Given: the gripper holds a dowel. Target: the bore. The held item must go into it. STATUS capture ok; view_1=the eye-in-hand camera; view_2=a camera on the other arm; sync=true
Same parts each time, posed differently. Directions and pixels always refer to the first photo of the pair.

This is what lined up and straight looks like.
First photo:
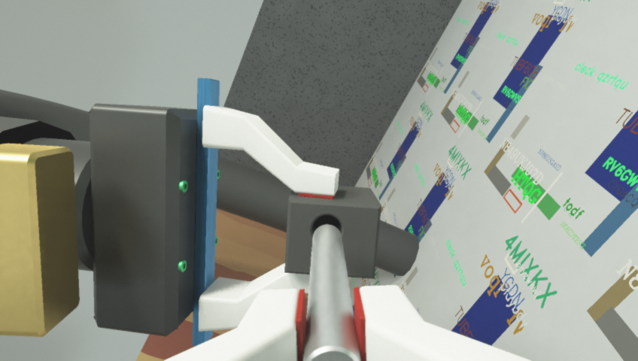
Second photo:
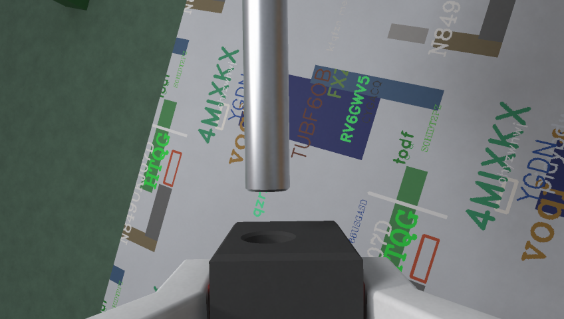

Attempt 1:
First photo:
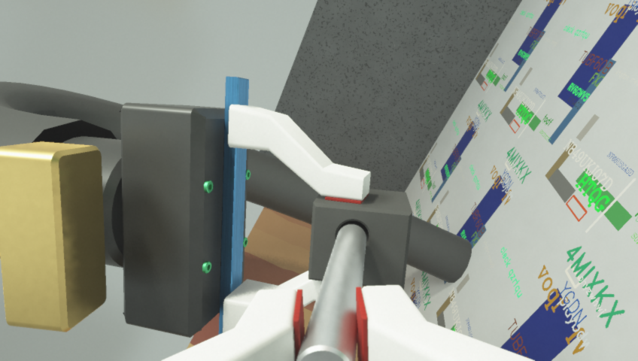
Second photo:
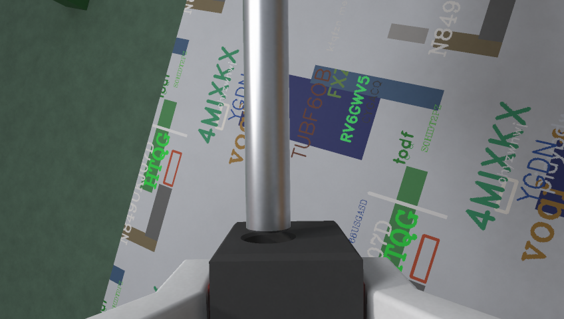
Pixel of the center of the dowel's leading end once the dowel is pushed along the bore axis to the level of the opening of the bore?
(352, 236)

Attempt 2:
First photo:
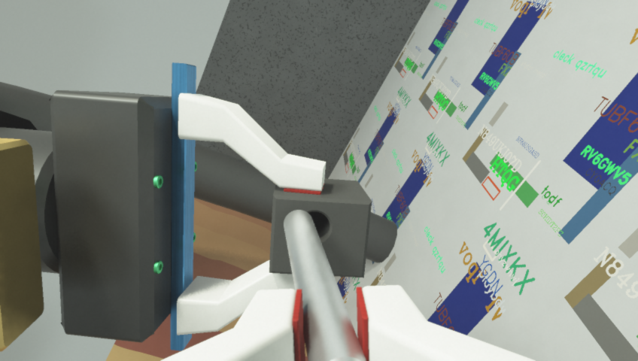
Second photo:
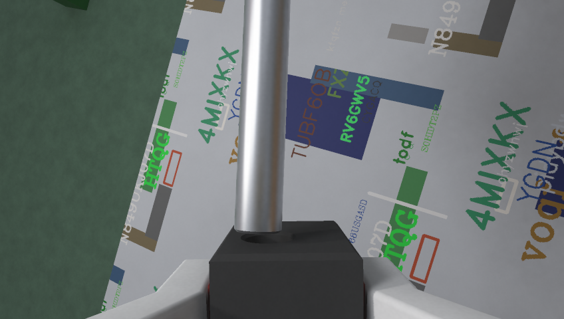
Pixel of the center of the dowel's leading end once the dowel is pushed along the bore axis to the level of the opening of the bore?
(298, 221)
